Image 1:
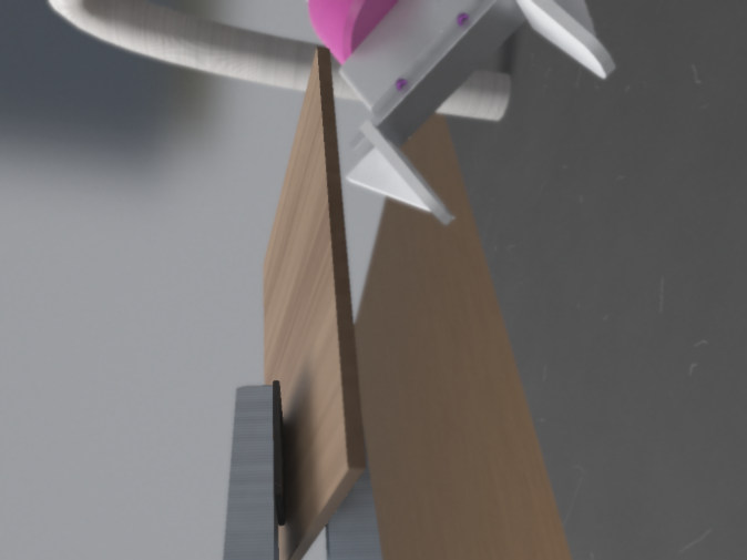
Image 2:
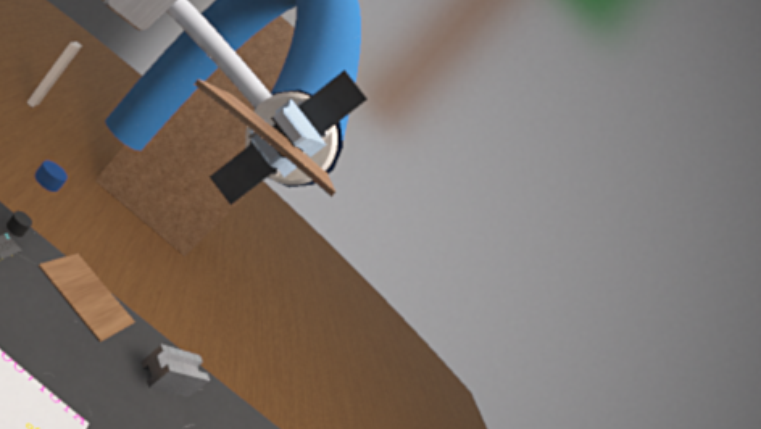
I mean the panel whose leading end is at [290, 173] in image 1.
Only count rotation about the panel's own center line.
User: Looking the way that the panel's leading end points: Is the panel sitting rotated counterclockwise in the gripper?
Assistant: no
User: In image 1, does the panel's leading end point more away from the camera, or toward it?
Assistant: away
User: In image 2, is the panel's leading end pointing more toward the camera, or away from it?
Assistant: toward
